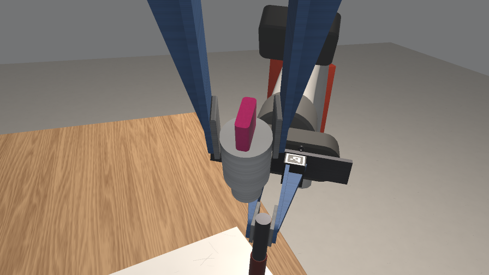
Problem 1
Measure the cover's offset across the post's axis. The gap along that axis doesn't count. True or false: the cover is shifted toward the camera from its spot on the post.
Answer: True
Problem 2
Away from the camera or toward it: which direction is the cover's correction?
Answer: Away from the camera.
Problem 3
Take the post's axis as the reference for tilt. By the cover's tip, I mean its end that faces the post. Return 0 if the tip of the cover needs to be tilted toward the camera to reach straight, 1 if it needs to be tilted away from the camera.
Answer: 0
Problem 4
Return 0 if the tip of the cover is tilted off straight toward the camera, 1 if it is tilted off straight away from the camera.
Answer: 1
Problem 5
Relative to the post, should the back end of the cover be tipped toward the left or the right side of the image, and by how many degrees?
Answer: Toward the right side, 2 degrees
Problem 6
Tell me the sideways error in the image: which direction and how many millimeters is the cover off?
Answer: Left, 10.7 mm
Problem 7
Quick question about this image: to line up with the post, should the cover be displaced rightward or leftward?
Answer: It should be displaced rightward.
